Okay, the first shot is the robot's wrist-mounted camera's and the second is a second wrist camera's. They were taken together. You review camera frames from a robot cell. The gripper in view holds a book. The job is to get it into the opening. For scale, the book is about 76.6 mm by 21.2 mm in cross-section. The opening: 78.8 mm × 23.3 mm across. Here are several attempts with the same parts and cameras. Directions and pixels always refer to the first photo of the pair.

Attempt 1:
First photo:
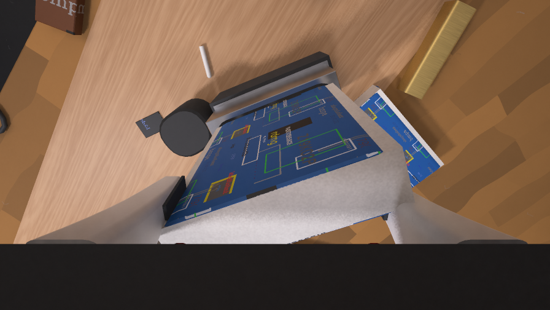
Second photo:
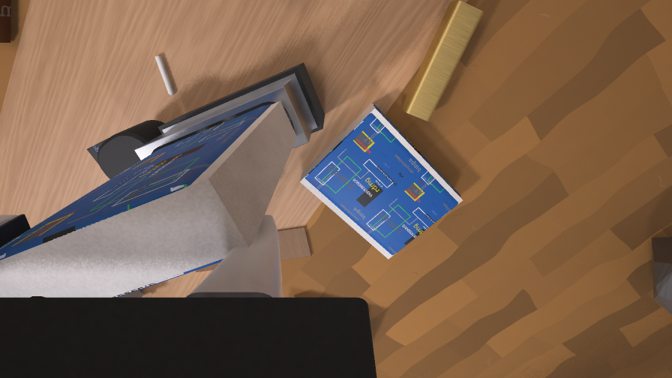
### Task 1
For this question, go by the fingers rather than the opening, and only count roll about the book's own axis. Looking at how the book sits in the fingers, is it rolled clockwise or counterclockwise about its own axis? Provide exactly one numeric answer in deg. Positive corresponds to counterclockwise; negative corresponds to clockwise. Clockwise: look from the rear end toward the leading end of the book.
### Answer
+22
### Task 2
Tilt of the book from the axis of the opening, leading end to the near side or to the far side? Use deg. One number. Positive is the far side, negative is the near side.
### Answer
0
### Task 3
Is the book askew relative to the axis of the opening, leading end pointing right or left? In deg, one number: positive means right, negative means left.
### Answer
0
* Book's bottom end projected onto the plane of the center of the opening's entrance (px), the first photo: [277, 119]

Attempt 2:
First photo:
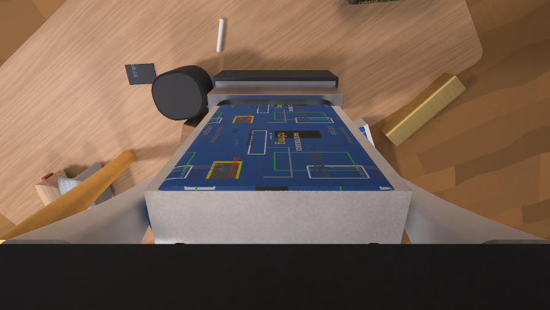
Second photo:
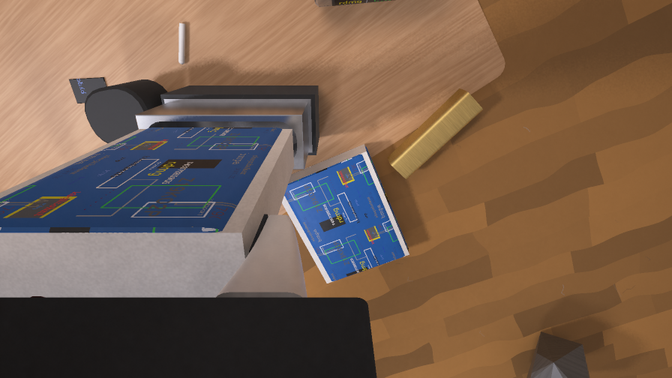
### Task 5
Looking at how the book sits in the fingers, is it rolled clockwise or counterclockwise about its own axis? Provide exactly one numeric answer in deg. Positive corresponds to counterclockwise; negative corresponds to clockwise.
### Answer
0
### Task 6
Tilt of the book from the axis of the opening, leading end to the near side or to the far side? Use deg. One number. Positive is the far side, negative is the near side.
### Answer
0
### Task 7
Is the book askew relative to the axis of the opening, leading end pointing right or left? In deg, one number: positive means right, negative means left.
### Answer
0
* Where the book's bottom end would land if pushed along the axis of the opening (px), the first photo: [275, 117]

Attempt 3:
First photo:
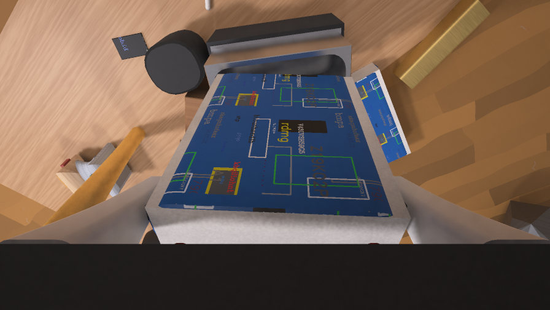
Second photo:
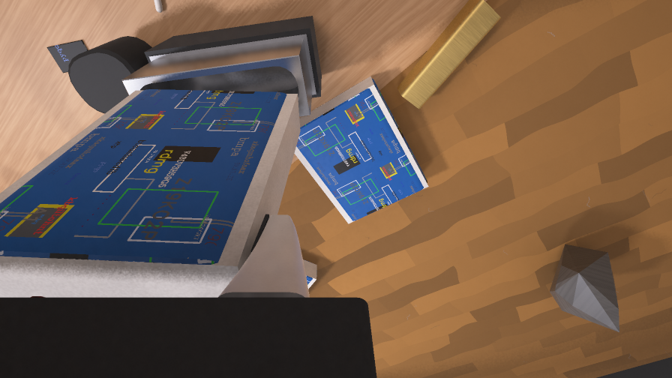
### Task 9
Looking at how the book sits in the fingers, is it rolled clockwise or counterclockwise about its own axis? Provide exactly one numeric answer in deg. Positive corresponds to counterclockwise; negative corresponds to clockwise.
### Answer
0
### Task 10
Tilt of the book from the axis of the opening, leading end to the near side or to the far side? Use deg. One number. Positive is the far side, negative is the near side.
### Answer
-3
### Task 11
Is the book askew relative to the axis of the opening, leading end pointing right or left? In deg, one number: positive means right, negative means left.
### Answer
+5
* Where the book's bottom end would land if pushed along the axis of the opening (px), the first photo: [282, 86]

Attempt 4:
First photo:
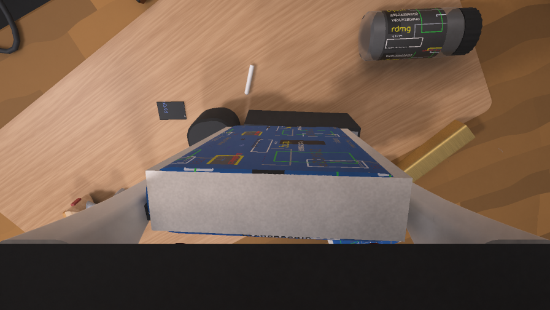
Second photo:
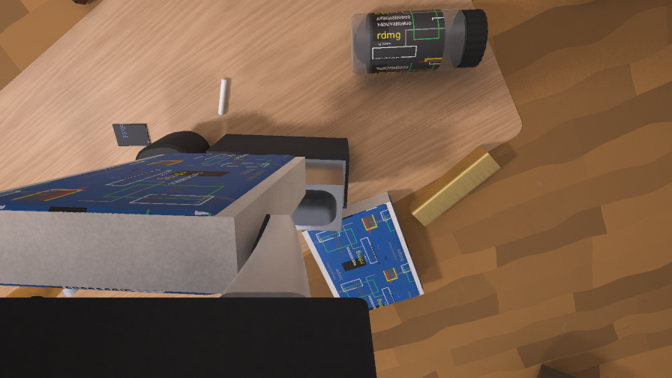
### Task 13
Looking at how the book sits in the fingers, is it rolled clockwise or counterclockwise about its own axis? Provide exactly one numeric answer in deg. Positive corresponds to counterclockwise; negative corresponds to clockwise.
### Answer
0
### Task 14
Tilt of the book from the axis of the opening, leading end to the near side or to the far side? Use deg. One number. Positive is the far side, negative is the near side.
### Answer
+11
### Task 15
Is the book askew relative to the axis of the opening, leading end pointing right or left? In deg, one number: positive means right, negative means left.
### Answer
+2
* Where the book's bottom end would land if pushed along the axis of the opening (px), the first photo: [284, 137]
